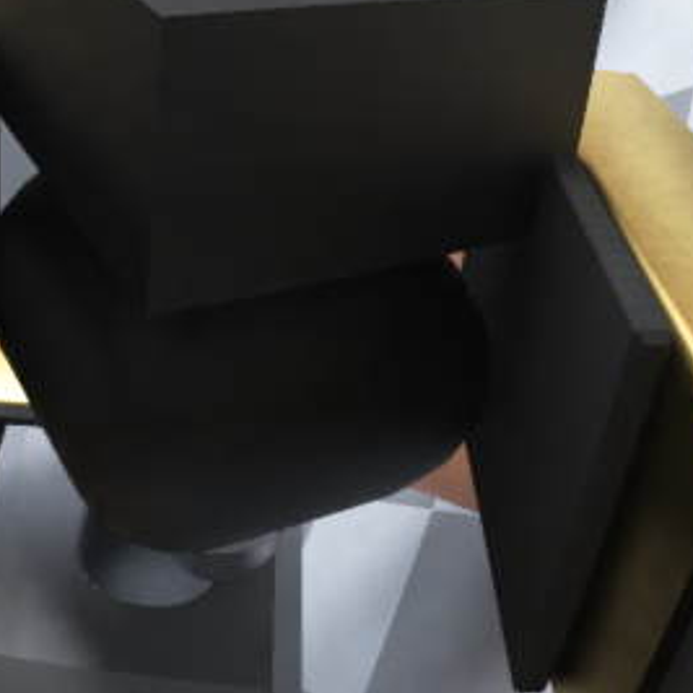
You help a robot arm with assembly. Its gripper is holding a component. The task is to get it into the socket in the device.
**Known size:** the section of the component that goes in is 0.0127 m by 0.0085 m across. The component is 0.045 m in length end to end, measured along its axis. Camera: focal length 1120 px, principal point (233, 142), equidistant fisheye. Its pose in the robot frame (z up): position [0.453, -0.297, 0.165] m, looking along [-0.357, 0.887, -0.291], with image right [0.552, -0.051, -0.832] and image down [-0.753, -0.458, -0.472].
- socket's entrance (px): (154, 528)
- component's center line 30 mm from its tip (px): (238, 161)
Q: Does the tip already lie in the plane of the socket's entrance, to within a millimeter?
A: yes
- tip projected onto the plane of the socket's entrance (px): (205, 535)
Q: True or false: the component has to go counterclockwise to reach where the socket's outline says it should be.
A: False.
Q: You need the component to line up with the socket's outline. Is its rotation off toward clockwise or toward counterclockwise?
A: It's off toward counterclockwise.
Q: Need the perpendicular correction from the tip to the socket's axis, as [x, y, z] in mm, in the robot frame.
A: [-1.7, 0.5, 3.4]
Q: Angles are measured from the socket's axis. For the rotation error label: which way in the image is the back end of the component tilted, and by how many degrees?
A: Left, 2°
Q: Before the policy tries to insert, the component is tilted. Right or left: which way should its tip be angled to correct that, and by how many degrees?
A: Left, 2 degrees
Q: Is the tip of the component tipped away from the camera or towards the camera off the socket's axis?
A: towards
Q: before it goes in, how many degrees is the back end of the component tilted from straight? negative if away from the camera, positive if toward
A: -3°
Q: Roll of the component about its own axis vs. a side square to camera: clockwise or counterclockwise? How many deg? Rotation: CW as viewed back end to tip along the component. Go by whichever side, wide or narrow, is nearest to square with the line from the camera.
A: counterclockwise, 29°
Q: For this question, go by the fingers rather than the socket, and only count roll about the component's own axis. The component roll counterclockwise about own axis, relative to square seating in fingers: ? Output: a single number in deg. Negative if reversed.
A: 29
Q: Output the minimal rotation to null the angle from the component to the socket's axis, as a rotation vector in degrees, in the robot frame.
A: [2, 2, -3]
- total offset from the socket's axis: 0.38 cm
